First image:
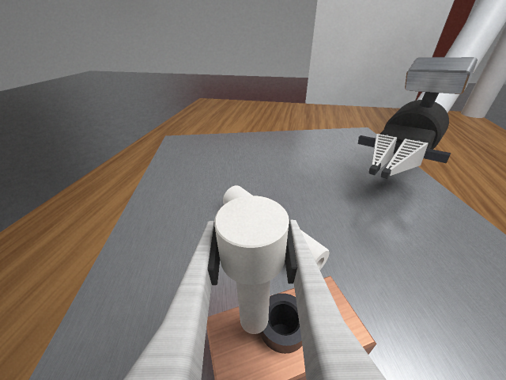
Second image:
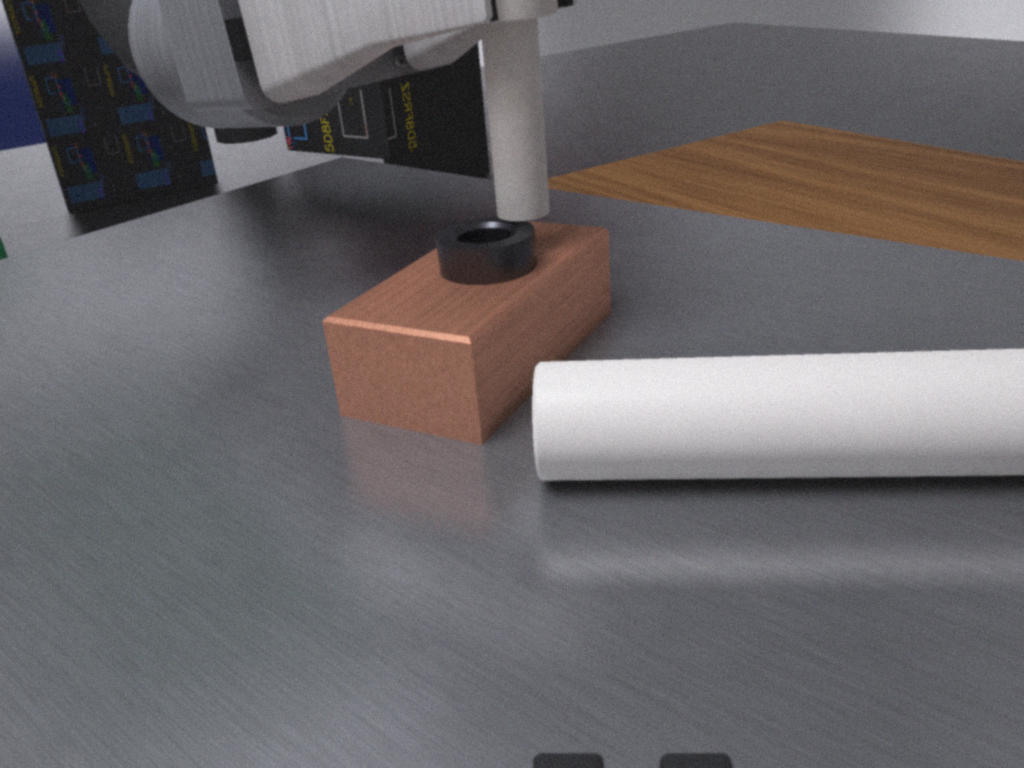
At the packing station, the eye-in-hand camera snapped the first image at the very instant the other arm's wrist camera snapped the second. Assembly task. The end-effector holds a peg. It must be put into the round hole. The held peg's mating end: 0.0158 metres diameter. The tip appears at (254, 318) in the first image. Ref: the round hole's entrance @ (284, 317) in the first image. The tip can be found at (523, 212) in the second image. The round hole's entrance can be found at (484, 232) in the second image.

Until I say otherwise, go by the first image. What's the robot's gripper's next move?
Shift the peg 16.9 mm right and 3.1 mm away from the camera. Then guide it straight in.
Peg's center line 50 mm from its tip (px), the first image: (252, 263)
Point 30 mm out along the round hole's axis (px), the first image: (288, 287)
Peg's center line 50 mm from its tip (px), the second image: (510, 36)
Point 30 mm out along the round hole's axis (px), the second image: (474, 127)
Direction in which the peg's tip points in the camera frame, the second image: [0.08, 0.88, 0.46]
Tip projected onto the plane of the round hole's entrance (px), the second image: (523, 216)
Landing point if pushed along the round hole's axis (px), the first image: (254, 319)
